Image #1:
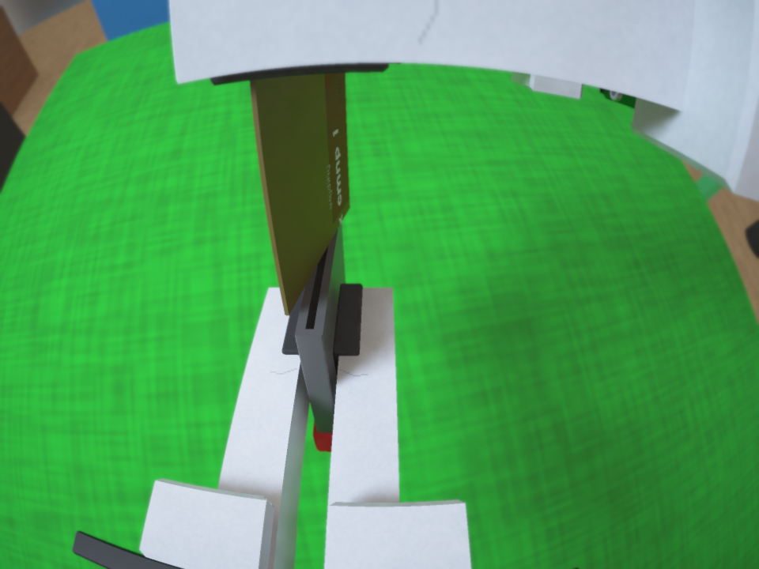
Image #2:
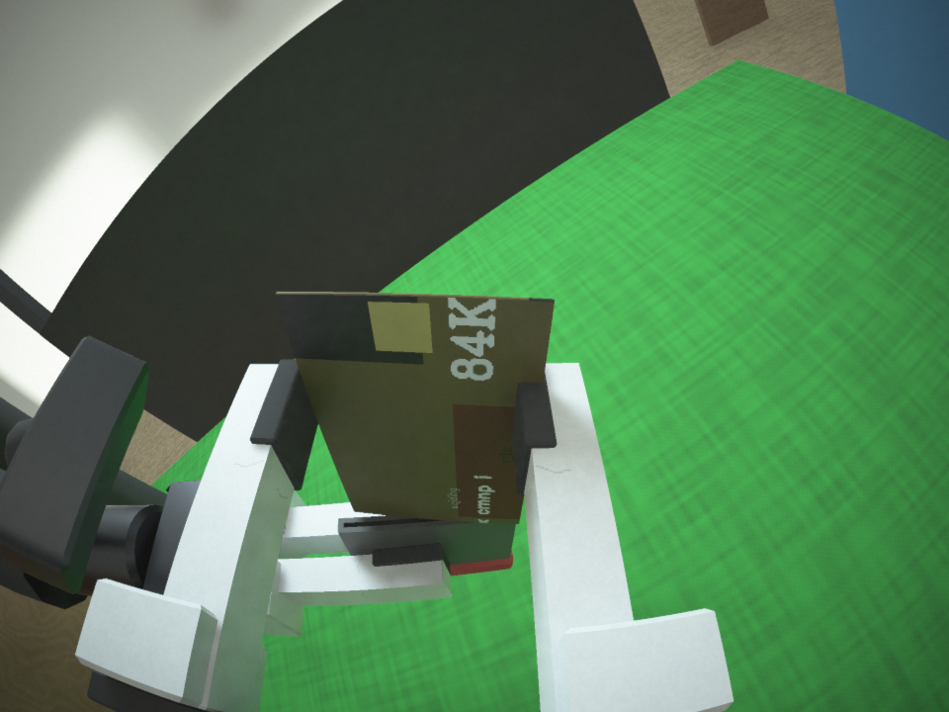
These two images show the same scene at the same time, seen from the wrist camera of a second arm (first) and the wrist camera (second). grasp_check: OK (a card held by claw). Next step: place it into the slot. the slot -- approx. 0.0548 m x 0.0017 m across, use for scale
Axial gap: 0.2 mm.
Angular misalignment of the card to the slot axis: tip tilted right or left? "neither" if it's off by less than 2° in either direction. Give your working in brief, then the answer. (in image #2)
Tip at [435, 518]
50 mm back along its center line: [421, 420]
If it were straight, that would be at [421, 420]
The difference has a component of 0.0 px left
At about 4.21 px/mm, that's 0.0 / 4.21 = 0.0 mm
Its tail end leans asin(0.0 / 50) = 0° that way
So: neither
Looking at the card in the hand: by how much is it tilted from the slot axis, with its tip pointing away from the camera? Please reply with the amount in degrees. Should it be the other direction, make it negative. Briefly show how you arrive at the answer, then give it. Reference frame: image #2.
Tip at [435, 518]
50 mm back along its center line: [421, 420]
If it were straight, that would be at [421, 420]
The difference has a component of 0.0 px away from the camera
At about 3.22 px/mm, that's 0.0 / 3.22 = 0.0 mm
Its tail end leans asin(0.0 / 50) = 0° that way
So: 0
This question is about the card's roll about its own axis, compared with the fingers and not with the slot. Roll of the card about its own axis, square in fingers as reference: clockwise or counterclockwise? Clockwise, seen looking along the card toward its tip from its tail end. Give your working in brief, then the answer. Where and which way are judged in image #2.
Across its tip, its midline runs from [358, 511] to [514, 523]
Square in the fingers, that would run from [357, 516] to [514, 518]
So it's rolled about 4° clockwise
So: clockwise
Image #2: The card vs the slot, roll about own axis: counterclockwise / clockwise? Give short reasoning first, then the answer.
Across its tip, its midline runs from [358, 511] to [514, 523]
Matched to the slot, that would run from [356, 524] to [513, 510]
So it's rolled about 11° clockwise
So: clockwise
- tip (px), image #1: [324, 249]
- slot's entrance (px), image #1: [323, 255]
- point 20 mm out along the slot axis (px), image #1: [316, 181]
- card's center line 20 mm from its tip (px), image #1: [318, 176]
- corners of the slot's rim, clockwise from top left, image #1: [329, 212], [334, 212], [314, 326], [305, 326]
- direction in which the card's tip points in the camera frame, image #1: [0.00, 0.81, 0.58]
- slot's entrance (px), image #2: [426, 519]
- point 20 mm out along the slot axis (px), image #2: [420, 487]
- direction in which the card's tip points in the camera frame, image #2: [0.00, 0.74, 0.67]
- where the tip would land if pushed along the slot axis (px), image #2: [435, 518]
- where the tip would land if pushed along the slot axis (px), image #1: [324, 250]
